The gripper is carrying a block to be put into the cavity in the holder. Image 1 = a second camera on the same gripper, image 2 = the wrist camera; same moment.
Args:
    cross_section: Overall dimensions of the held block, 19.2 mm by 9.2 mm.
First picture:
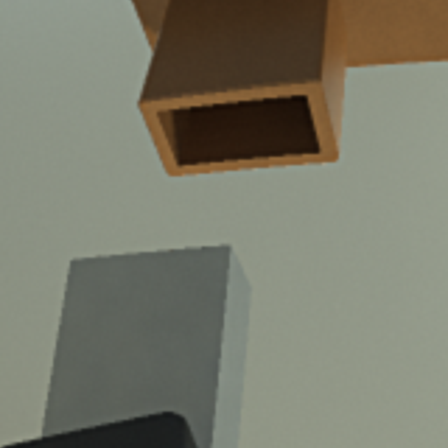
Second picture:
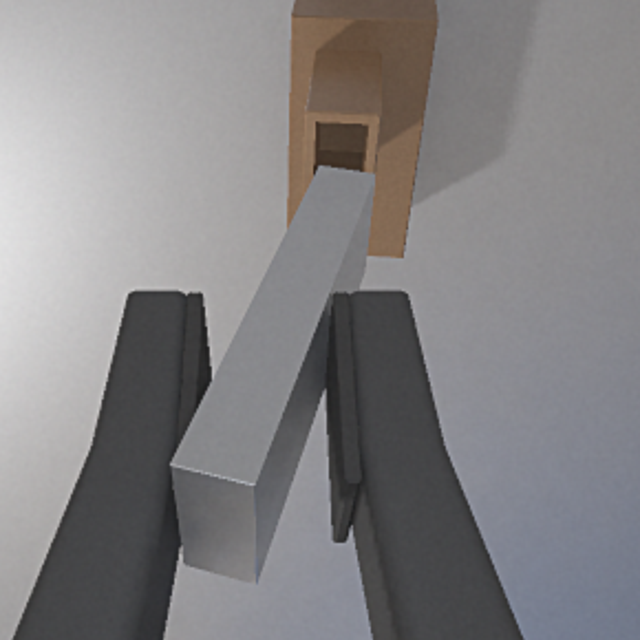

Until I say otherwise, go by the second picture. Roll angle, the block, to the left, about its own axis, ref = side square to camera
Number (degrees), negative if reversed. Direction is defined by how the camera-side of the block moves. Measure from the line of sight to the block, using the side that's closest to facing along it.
15
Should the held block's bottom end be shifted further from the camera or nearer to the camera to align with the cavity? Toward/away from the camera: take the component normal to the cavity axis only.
further
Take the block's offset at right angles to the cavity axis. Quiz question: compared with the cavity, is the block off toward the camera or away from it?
Toward it
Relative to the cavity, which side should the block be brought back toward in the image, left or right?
Left
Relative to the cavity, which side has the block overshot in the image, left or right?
Right
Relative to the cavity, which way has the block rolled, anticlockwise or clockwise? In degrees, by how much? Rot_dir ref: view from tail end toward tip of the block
0 degrees
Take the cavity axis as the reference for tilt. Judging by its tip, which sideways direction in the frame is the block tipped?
Right
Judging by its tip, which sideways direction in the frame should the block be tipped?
Left
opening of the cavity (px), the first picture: (239, 131)
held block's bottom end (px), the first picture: (161, 272)
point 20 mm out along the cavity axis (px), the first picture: (219, 237)
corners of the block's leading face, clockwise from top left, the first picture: (70, 258), (231, 244), (251, 286), (100, 297)
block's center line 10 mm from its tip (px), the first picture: (152, 347)
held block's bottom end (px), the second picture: (343, 220)
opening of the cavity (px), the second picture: (339, 170)
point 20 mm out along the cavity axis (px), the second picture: (334, 227)
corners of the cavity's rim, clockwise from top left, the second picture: (315, 121), (369, 124), (360, 215), (311, 212)
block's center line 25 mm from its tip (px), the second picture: (305, 312)
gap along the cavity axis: 26.4 mm
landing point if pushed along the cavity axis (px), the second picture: (348, 144)
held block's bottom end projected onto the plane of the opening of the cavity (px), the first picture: (194, 127)
